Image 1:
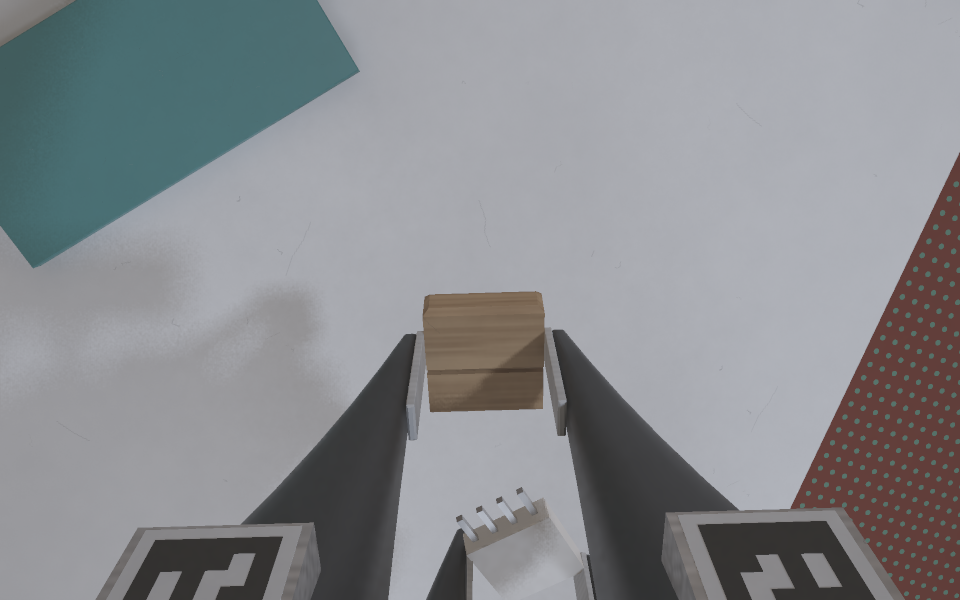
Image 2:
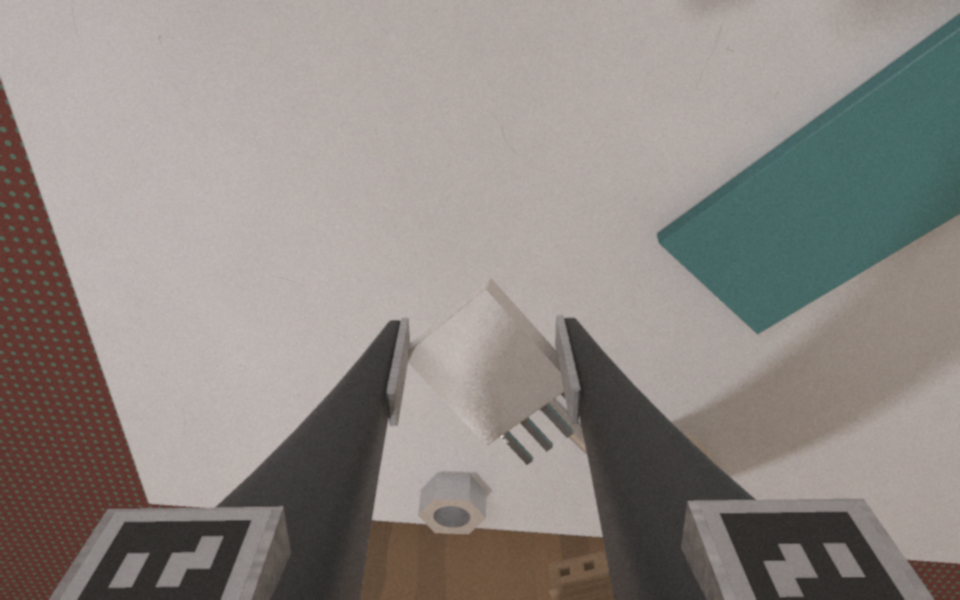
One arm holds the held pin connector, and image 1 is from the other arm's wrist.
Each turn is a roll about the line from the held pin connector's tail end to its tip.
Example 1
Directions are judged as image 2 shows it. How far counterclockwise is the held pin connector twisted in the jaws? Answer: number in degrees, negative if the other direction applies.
-14.2

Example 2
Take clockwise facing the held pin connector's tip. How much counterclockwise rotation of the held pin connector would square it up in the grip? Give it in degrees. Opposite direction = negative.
-14.2

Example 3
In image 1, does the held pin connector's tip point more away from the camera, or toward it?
Toward

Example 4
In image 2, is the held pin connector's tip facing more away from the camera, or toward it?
Away
